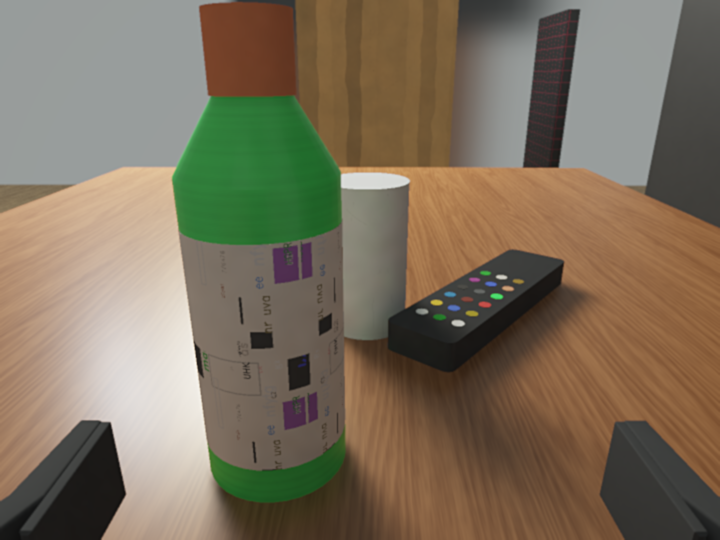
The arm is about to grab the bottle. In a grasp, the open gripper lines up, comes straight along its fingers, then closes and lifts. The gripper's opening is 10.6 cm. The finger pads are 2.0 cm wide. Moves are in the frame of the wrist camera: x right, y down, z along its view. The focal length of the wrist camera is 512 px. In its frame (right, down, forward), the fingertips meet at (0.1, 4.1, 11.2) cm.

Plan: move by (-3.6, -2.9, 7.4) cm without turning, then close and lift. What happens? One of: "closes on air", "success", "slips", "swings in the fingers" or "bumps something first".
success
